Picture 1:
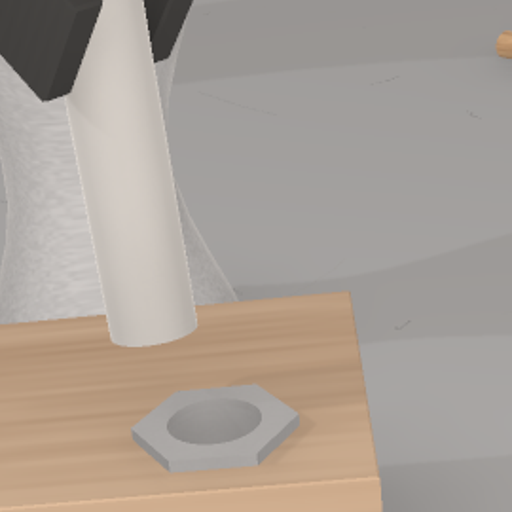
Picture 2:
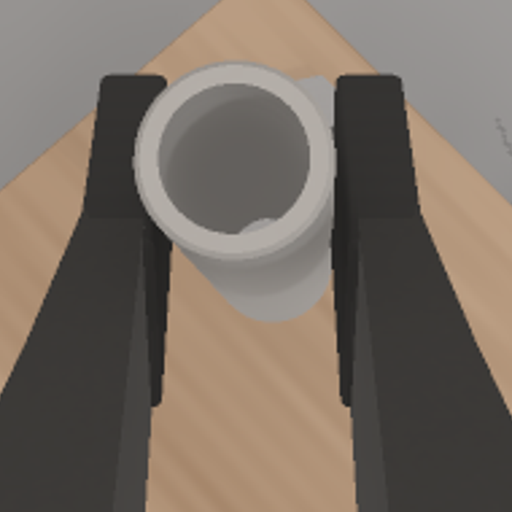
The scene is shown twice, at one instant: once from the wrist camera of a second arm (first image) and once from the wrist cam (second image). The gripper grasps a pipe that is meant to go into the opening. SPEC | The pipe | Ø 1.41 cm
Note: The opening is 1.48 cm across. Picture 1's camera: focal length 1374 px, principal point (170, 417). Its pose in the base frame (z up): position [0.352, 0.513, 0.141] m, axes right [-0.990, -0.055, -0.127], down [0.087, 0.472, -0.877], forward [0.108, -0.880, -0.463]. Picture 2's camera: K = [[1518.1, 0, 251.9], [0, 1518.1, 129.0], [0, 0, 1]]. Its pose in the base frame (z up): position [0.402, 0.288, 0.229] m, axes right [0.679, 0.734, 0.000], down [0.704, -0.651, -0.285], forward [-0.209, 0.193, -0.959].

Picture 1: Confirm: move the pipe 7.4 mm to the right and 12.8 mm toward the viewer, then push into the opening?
Not yet. Swing the pipe's top 6 degrees toward the viewer, pivoting on its leading end. Then make that move, and slide it straight in.
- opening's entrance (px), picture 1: (214, 420)
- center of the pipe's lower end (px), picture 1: (154, 331)
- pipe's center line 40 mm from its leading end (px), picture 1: (108, 78)
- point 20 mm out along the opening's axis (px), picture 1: (199, 302)
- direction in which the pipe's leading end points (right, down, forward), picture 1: [0.17, 0.92, 0.36]
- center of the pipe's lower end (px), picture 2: (272, 262)
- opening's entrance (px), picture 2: (293, 167)
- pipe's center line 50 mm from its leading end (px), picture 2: (252, 207)
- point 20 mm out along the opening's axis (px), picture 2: (297, 122)
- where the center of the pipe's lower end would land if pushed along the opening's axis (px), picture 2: (271, 279)
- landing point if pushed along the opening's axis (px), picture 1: (162, 390)
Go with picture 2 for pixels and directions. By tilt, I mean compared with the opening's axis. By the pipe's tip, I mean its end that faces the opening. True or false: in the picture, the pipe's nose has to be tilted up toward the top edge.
False
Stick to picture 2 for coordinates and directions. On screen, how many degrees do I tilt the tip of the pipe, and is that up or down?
6°, down
